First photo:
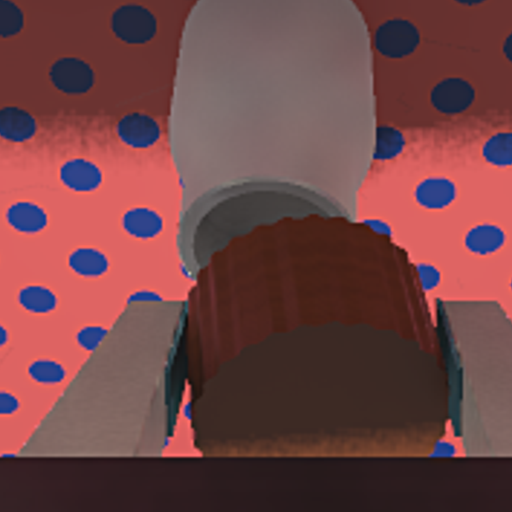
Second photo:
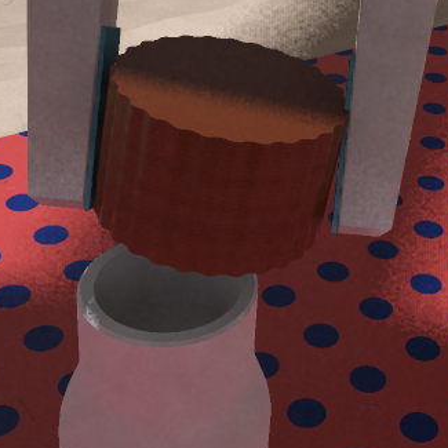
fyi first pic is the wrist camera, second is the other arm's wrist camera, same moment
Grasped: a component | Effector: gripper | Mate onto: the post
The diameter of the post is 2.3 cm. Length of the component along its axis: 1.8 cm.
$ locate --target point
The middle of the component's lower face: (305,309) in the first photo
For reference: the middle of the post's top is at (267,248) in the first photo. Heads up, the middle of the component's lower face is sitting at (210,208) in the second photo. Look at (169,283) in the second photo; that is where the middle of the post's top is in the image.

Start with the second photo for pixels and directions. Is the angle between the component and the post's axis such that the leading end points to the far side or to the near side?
near side
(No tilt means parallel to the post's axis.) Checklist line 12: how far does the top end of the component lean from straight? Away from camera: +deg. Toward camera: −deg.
2°
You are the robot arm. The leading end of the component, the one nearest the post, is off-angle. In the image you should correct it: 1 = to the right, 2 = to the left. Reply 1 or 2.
1
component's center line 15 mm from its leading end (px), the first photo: (320,401)
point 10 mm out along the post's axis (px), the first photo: (265,304)
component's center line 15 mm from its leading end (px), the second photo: (230,104)
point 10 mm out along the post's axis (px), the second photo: (170,221)
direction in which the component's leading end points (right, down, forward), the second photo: [-0.25, 0.88, 0.40]
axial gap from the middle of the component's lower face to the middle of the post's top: 11.8 mm
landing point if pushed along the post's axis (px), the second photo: (207,281)
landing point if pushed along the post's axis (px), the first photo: (305,242)
